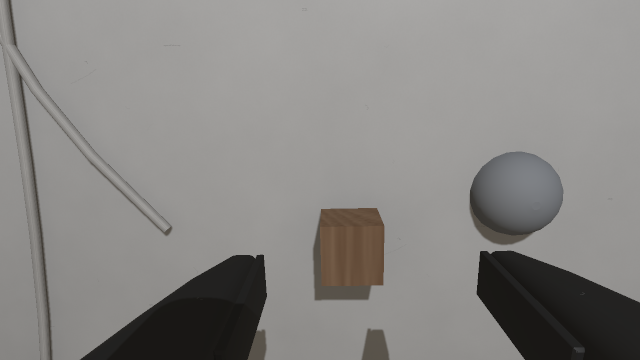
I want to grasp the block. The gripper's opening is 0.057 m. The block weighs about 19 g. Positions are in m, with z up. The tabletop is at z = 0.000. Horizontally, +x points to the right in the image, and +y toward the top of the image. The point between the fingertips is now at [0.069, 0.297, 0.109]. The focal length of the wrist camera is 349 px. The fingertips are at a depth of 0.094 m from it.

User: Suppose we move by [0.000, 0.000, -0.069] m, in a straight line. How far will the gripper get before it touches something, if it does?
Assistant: All the way
